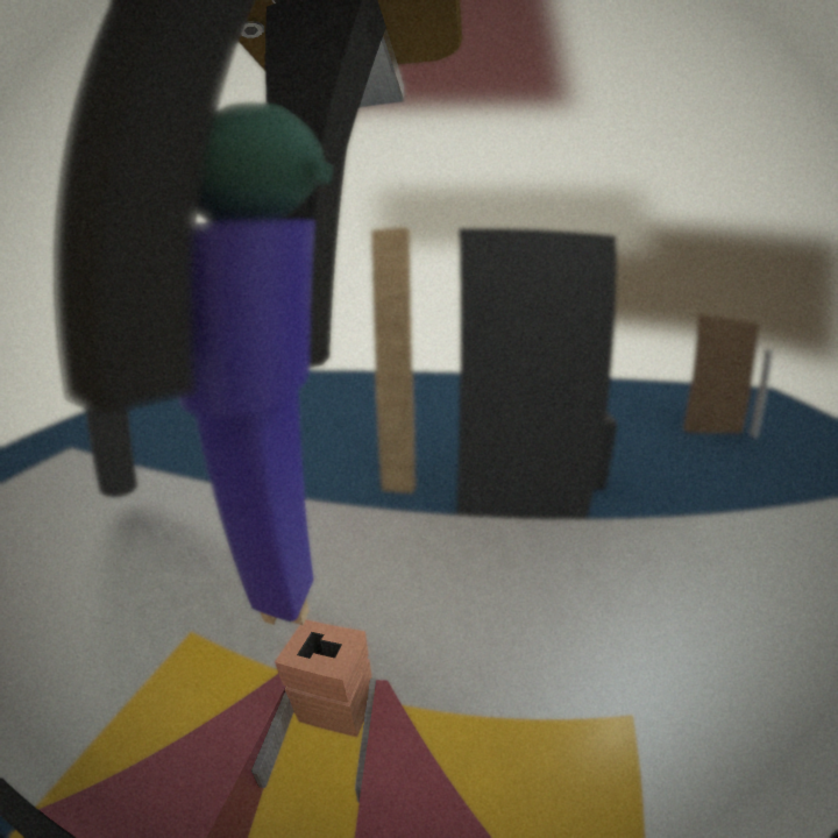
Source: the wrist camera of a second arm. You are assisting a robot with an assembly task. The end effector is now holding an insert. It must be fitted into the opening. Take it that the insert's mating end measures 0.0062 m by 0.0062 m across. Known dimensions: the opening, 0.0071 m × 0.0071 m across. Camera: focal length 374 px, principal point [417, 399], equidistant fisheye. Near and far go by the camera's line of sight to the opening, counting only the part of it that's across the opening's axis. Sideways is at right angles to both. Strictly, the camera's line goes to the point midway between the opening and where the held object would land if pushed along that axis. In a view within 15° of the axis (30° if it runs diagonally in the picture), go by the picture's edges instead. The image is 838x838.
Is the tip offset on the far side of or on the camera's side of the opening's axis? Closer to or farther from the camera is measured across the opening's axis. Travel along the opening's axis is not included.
camera's side
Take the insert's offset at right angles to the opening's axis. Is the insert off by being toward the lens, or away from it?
Toward the lens, 6.4 mm.
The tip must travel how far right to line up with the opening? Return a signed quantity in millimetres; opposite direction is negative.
4.3
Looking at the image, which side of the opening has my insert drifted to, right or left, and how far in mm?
Left, 4.3 mm
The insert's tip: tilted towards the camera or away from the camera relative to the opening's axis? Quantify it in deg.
away, 19°
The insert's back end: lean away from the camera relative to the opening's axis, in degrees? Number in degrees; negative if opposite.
-19
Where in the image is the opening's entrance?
[321, 647]
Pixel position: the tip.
[288, 613]
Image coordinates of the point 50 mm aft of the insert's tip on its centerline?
[242, 278]
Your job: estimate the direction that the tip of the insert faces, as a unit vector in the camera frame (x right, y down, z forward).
[-0.11, 0.89, 0.45]
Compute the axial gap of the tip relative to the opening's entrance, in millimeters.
15.8 mm
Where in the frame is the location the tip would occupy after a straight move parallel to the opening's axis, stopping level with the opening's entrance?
[305, 673]
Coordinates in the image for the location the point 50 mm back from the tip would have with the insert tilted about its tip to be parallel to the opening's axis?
[247, 279]
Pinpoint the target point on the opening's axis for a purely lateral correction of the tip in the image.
[308, 587]
